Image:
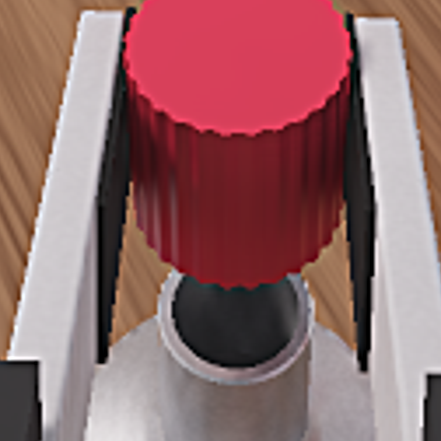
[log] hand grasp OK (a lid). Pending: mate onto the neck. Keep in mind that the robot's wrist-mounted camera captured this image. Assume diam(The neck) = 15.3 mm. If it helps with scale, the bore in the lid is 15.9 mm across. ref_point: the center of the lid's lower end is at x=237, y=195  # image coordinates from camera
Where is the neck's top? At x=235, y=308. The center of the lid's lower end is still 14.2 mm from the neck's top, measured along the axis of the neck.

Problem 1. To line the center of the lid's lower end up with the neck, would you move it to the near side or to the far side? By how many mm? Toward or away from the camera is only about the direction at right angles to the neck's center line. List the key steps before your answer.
Leading end at x=237, y=195, neck at x=235, y=308
Gap along the axis ≈ 14.2 mm
Pushed straight on, it lands at x=236, y=286
Its miss has a component of 22.1 px to the far side
Scale that way ≈ 9.28 px/mm
Offset = 22.1 / 9.28 = 2.4 mm
Final answer: near side, 2.4 mm
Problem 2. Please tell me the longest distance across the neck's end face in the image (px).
156 px
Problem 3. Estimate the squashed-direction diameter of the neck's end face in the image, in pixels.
143 px
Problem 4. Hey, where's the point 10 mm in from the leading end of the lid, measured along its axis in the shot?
x=237, y=122
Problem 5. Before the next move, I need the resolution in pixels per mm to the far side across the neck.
9.4
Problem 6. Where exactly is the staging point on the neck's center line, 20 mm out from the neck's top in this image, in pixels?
x=238, y=178
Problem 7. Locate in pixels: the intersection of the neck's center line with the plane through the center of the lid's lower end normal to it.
x=237, y=217
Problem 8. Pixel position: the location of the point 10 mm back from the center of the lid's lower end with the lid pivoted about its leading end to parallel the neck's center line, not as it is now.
x=239, y=126
